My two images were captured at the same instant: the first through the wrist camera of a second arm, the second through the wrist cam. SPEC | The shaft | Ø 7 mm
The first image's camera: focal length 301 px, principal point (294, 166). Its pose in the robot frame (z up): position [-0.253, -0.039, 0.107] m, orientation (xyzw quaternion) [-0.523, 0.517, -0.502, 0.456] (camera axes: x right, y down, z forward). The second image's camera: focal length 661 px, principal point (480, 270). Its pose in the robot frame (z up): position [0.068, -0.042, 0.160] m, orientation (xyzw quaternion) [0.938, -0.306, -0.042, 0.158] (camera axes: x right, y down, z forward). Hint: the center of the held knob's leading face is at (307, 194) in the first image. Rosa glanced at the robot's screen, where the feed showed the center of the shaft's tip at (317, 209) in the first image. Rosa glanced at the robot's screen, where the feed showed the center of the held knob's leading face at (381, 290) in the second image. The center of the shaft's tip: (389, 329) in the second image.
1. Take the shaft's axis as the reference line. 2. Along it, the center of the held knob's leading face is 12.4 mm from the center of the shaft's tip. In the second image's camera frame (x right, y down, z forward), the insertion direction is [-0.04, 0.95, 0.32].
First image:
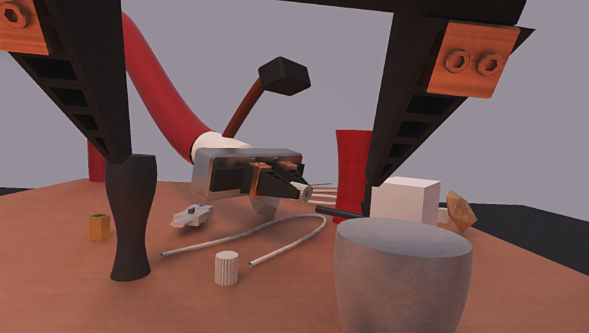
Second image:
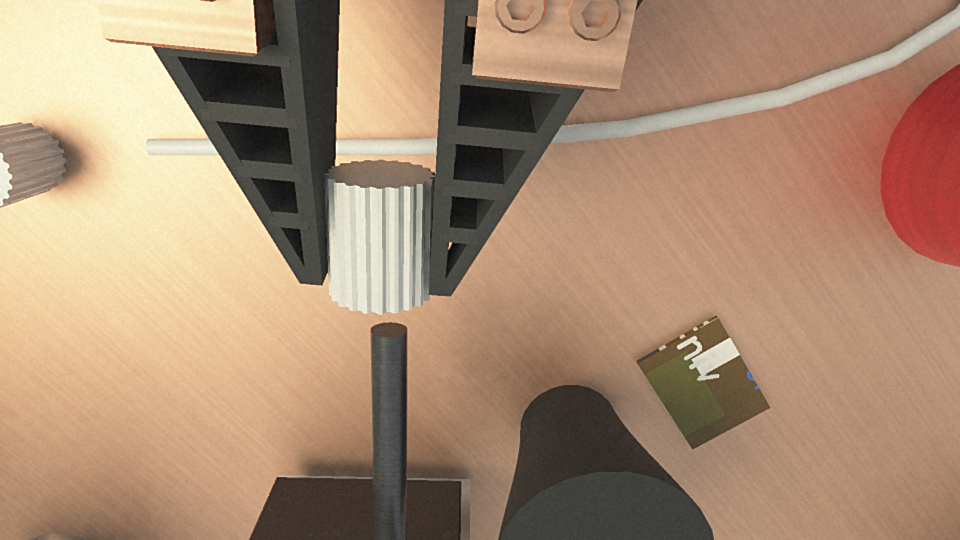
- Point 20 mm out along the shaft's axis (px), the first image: (299, 205)
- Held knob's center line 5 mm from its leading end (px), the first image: (302, 193)
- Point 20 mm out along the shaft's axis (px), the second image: (388, 226)
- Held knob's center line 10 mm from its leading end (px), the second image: (381, 233)
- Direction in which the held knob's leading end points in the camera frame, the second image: [-0.05, 0.92, 0.39]
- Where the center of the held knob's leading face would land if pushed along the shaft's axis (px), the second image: (382, 358)
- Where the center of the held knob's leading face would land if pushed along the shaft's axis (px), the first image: (318, 196)
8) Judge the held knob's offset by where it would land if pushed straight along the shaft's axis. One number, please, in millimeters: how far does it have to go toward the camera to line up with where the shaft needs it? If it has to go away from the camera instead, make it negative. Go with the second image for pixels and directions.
-12.3 mm
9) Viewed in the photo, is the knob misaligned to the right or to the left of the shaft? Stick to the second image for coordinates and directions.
Left
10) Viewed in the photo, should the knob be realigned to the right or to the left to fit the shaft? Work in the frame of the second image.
Right
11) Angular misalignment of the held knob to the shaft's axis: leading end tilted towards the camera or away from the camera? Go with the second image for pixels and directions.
Away
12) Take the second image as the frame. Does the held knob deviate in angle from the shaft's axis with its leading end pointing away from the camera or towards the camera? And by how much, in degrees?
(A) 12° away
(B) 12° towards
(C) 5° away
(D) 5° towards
C
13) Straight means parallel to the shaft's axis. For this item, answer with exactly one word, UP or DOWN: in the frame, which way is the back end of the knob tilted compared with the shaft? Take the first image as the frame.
UP
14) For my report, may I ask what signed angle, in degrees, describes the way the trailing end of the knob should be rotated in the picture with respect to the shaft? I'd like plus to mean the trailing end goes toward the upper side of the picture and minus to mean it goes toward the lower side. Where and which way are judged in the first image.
-5°
